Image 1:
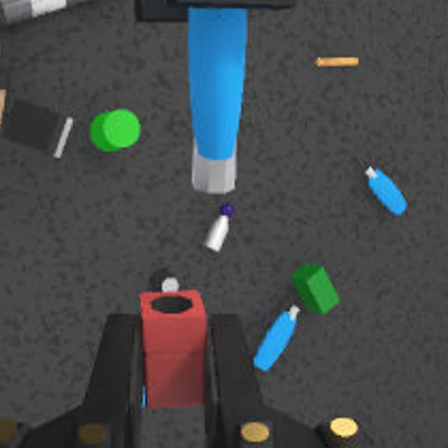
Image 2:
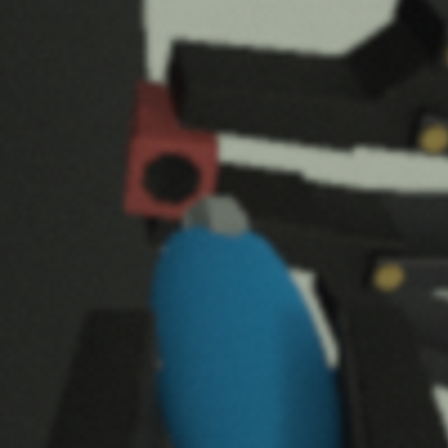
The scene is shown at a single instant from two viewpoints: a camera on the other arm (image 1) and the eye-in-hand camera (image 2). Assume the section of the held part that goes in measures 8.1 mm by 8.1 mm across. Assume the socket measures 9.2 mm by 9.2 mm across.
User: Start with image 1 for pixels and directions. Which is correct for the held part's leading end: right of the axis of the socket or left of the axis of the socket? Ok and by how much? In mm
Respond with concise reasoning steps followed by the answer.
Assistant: Leading end at (213,187), socket at (171,304)
Gap along the axis ≈ 27.2 mm
Pushed straight in, it lands at (211,310)
Its miss has a component of 39.9 px right
Scale that way ≈ 4.61 px/mm
Offset = 39.9 / 4.61 = 8.7 mm
=> 8.7 mm right
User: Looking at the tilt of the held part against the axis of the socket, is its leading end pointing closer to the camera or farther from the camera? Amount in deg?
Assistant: 3° farther
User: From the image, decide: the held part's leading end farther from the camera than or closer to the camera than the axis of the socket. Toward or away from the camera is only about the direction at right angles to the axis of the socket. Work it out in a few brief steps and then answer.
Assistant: Image 1: leading end at (213,187), socket at (171,304)
Image 2: leading end at (212,221), socket at (171,179)
Let g be the gap along the axis, d the offset away from image 1's camera, and s the offset to the right in image 1
s ≈ 8.7 mm
In image 1 it looks 23.0 mm out along the axis: 0.9 g + 0.43 d - 0.02 s = 23.0
In image 2 it looks 5.4 mm across the axis (right is positive): -0.97 d + 0.26 s = 5.4
Solving: g = 27.3 mm, d = -3.2 mm
=> Closer
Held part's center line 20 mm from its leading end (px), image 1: (215,87)
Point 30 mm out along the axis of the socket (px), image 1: (170,170)
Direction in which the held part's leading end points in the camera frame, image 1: [0.00, 0.95, 0.31]
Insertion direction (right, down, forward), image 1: [0.01, 0.97, 0.25]
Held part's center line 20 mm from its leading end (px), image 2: (229,302)
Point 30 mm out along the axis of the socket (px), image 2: (173,281)
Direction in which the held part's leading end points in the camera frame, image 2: [-0.14, -0.36, 0.92]
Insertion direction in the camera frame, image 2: [-0.08, -0.36, 0.93]
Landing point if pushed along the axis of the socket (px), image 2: (206,135)
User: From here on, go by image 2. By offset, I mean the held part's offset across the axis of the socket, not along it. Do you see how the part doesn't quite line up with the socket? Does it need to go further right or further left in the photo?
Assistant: It needs to go further left.
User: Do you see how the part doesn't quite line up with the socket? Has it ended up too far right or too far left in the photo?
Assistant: It's ended up too far right.
